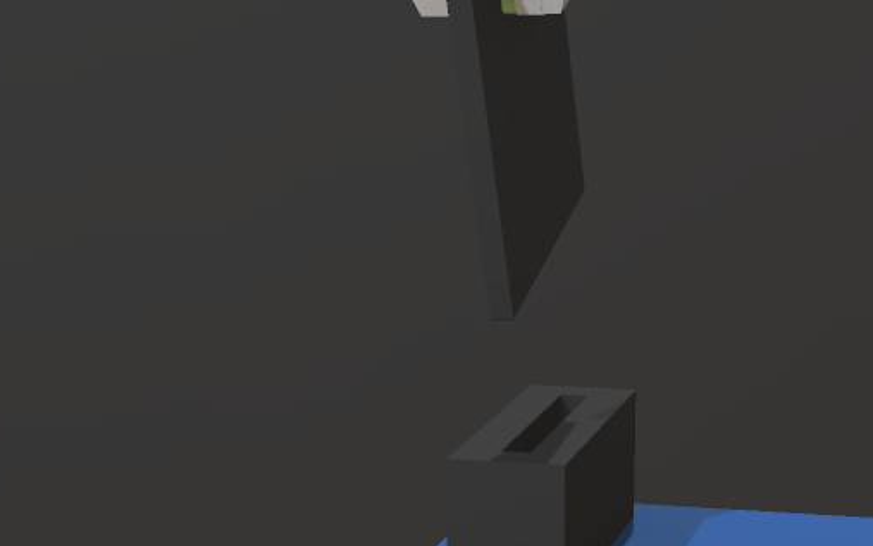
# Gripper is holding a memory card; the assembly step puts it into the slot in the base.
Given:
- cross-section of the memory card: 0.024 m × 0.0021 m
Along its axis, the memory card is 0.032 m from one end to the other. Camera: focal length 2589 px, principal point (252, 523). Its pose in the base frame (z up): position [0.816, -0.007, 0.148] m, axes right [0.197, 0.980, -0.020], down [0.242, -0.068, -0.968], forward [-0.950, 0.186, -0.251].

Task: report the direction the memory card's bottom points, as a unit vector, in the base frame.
[-0.27, 0.21, -0.94]
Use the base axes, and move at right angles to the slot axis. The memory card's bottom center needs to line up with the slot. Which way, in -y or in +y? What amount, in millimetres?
+y, 0.5 mm
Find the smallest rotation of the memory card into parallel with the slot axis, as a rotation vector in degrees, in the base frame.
[-12, -16, 0]
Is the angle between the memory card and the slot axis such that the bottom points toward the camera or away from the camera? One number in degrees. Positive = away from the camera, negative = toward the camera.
+19.0
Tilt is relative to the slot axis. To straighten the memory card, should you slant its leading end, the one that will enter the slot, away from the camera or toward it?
toward
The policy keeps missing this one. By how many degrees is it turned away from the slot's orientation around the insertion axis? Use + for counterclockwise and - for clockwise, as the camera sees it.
-3.8°
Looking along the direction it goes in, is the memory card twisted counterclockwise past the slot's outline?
No.
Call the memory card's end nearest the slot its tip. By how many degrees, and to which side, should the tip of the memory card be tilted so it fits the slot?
6.6° to the left
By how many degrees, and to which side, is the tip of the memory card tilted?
6.6° to the right
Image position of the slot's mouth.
(546, 422)
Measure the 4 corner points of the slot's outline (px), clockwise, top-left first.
(501, 451), (561, 394), (588, 395), (530, 452)
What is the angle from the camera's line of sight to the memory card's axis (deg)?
62.6°
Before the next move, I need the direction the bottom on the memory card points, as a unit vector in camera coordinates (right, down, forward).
[0.17, 0.83, 0.53]
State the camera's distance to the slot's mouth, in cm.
23.4 cm
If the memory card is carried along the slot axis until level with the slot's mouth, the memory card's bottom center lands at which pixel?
(538, 420)
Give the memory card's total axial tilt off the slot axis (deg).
20.1°
